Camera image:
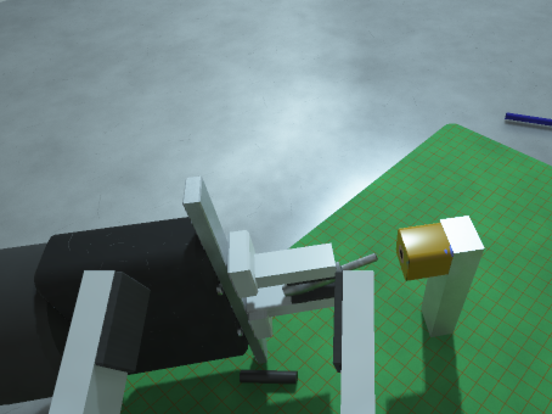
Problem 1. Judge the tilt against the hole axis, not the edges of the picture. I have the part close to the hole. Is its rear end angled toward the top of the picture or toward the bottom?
Bottom
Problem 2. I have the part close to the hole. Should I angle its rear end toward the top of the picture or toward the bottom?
Top
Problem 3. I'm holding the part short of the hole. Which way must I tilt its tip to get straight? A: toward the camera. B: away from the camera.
B
